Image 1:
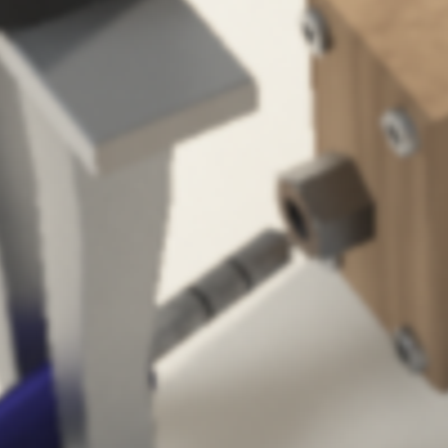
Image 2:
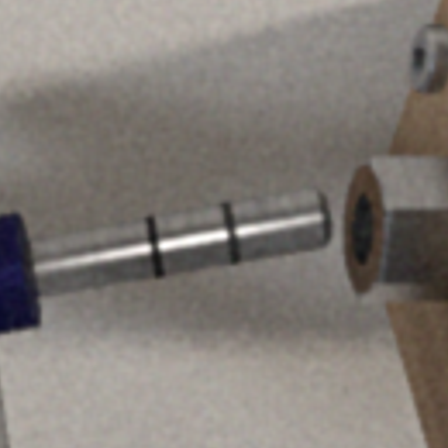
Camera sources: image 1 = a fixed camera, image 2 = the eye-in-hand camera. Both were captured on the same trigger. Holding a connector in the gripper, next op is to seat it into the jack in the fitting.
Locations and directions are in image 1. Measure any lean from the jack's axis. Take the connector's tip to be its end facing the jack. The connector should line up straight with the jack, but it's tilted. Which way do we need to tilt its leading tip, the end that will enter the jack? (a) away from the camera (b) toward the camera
b

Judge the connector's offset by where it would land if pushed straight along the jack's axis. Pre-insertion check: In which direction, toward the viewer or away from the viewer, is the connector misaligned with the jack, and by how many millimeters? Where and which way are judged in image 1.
Away from the viewer, 1.5 mm

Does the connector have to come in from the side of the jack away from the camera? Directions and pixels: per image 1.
Yes

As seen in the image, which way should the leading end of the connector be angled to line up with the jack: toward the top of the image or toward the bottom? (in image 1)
bottom

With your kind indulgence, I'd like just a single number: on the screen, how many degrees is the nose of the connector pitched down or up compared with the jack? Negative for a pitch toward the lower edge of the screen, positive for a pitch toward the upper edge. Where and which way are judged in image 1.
+11°

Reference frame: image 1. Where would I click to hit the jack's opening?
(296, 218)

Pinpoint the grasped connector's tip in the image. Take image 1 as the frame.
(283, 242)

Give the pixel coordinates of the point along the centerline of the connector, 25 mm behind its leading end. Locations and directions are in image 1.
(153, 337)

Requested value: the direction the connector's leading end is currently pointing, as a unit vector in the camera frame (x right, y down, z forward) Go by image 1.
[0.67, -0.47, 0.57]

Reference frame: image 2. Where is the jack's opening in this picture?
(362, 229)

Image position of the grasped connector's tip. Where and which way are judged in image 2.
(328, 215)

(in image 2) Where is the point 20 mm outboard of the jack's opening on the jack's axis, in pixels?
(155, 229)

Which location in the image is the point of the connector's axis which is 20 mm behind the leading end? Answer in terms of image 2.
(125, 252)

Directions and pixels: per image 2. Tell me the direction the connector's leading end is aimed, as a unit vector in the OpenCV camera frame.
[0.96, -0.17, -0.21]

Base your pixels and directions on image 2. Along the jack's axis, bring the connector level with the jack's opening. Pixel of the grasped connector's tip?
(355, 215)

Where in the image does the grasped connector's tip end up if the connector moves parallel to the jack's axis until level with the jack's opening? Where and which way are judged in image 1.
(299, 235)
